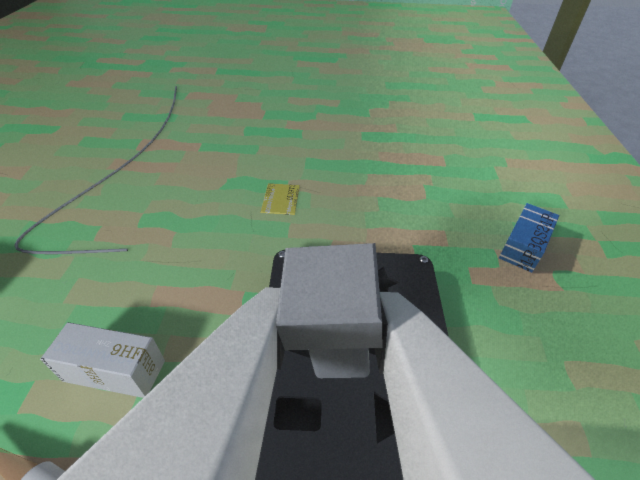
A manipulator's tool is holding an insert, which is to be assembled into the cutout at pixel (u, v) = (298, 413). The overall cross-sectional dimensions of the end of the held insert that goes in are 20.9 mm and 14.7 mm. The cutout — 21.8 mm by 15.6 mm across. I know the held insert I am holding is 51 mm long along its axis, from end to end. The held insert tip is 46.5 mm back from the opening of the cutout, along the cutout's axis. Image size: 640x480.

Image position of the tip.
(342, 359)
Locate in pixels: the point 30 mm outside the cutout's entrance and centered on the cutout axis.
(296, 384)
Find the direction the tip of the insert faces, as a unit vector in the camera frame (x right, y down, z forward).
[0.12, 0.69, 0.72]
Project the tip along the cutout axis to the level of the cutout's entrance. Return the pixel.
(336, 407)
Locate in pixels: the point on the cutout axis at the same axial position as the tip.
(295, 365)
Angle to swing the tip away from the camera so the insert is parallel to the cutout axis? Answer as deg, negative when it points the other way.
-1
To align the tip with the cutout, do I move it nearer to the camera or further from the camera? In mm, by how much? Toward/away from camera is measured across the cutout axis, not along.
3.2 mm nearer
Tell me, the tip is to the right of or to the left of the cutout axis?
right
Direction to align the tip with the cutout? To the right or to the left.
left
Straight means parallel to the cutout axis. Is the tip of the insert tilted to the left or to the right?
The tip is tilted to the right.
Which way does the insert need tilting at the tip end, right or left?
Left
